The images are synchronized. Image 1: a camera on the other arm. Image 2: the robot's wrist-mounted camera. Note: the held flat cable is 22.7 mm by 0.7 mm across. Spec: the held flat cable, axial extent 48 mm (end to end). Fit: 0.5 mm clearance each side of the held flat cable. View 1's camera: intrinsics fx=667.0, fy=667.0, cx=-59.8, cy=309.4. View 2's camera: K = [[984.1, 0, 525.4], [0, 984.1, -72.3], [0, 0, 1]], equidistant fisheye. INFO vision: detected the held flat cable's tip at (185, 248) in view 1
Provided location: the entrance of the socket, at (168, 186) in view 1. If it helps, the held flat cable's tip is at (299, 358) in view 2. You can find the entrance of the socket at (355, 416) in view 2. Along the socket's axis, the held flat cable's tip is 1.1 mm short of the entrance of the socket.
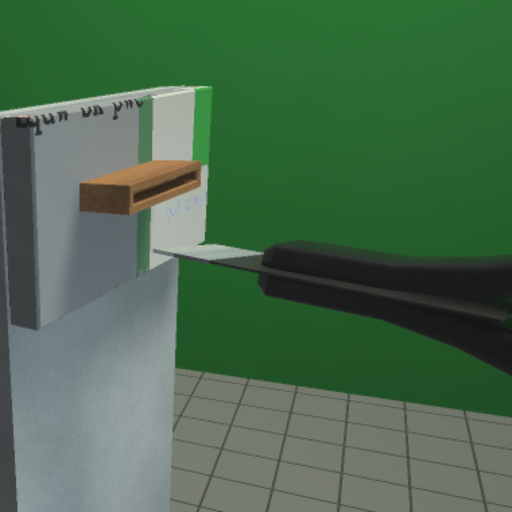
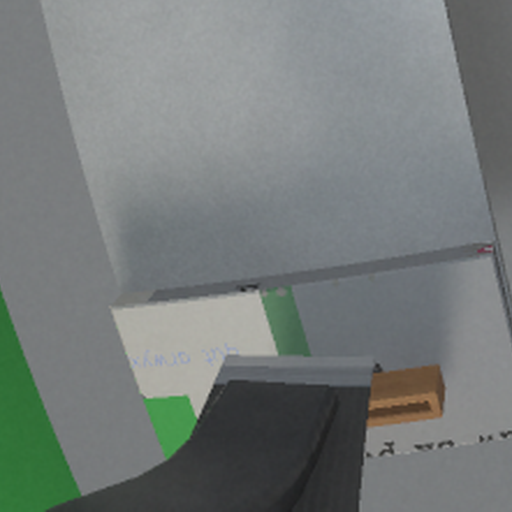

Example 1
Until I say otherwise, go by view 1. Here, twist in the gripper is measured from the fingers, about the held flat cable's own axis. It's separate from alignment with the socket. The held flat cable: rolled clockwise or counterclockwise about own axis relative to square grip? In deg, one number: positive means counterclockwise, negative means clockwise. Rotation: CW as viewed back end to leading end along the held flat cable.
0.0
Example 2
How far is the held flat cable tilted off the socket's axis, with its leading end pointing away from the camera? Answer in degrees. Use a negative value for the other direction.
4.2
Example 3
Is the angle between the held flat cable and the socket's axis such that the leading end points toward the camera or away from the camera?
Away
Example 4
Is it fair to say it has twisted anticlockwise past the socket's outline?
No
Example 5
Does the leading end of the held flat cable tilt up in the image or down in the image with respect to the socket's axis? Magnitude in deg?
Up, 3.9°
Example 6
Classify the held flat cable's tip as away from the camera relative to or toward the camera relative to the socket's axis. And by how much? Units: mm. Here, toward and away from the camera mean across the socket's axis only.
Away, 8 mm
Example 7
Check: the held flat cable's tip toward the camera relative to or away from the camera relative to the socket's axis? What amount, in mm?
Away, 8 mm
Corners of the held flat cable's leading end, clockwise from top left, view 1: (154, 248), (214, 244), (213, 247), (153, 252)
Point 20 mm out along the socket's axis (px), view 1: (292, 192)
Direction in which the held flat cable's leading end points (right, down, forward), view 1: [-0.67, -0.24, 0.71]
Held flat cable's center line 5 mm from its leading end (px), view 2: (295, 371)
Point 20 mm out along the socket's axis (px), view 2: (337, 489)
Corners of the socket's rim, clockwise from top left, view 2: (282, 420), (428, 401), (431, 410), (285, 429)
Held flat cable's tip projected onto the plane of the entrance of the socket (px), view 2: (300, 354)
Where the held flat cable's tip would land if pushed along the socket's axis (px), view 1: (179, 247)
